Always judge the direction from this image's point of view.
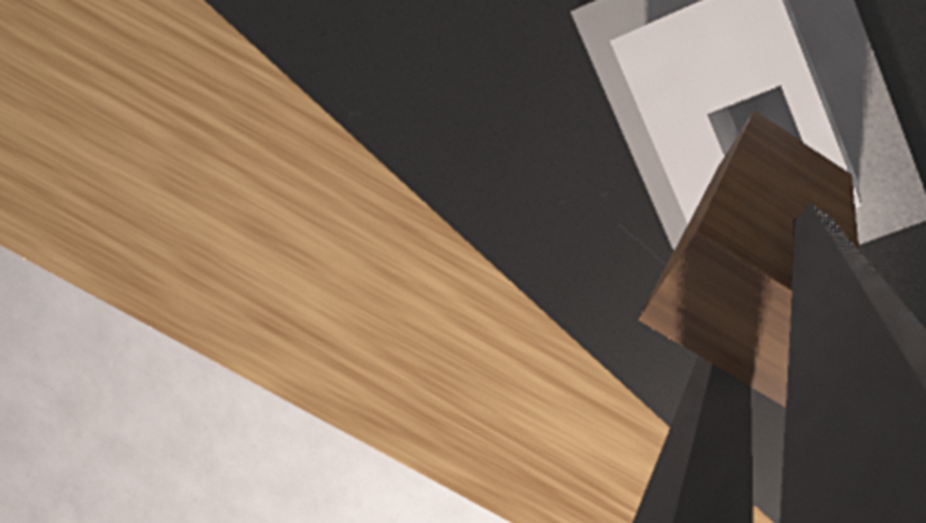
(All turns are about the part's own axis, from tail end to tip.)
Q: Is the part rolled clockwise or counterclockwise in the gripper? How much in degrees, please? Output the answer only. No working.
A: 5 degrees counterclockwise
